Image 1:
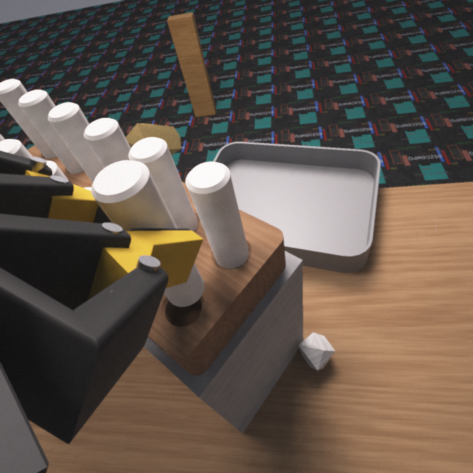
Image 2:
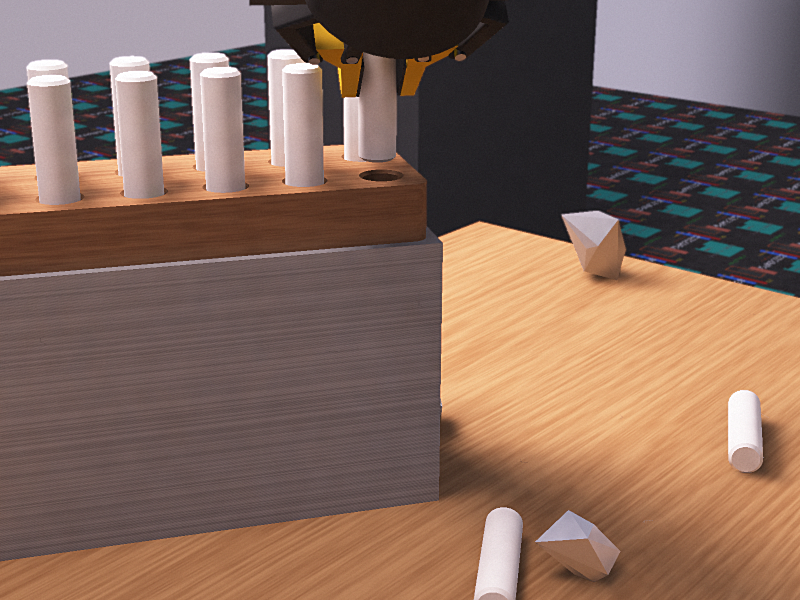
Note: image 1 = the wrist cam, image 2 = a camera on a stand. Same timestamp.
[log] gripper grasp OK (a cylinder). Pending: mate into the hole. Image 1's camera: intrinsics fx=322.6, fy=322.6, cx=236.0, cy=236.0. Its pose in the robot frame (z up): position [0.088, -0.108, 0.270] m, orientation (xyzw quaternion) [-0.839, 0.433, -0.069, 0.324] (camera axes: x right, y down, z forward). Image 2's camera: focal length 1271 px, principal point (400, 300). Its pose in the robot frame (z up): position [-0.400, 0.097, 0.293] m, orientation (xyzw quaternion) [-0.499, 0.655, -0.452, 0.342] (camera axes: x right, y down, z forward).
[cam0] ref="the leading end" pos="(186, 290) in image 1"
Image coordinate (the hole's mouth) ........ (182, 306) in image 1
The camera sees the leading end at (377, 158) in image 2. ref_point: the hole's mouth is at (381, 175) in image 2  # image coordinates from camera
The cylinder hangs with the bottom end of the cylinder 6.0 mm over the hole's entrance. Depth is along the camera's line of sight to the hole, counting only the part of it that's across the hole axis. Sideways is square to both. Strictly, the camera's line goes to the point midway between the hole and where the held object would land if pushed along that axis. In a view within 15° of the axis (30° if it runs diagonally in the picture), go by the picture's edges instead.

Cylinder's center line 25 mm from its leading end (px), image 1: (166, 257)
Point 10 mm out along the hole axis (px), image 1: (175, 296)
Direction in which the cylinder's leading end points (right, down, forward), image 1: [0.17, 0.60, 0.78]
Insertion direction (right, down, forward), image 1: [0.17, 0.60, 0.78]
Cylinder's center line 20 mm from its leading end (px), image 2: (377, 112)
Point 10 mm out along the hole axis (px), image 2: (381, 152)
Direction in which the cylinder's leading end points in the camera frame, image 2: [0.00, 0.93, 0.36]
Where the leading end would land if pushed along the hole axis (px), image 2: (377, 172)
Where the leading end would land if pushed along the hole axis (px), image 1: (190, 297)
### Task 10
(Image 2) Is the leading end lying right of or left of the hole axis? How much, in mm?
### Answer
2 mm left
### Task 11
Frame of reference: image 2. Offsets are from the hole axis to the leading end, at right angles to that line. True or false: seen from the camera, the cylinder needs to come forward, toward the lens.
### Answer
True
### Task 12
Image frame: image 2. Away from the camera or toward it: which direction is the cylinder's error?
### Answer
Away from the camera.
